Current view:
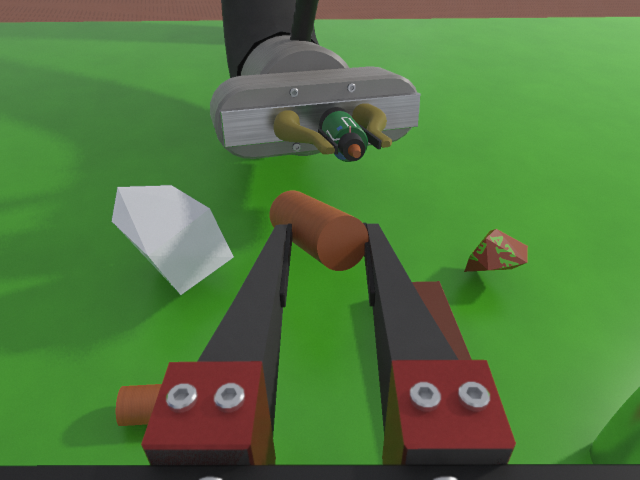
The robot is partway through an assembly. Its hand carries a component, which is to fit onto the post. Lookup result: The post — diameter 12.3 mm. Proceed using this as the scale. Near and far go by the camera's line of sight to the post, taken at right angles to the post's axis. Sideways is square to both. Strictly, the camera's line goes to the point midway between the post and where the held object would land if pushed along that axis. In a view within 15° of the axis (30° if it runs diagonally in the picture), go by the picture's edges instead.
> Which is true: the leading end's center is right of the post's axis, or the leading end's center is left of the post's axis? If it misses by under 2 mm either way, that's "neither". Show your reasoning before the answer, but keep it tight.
Leading end at [290, 212], post at [356, 154]
Gap along the axis ≈ 51.5 mm
Pushed straight on, it lands at [279, 164]
Its miss has a component of 74.9 px left
Scale that way ≈ 2.17 px/mm
Offset = 74.9 / 2.17 = 34.5 mm
=> left
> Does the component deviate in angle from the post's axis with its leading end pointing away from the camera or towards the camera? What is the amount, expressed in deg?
4° away
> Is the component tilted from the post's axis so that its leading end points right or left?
left
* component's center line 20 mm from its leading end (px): [313, 225]
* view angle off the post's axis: 23°
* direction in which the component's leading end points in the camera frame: [-0.42, -0.26, 0.87]
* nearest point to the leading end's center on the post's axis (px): [388, 198]
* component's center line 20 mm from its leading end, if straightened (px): [297, 239]
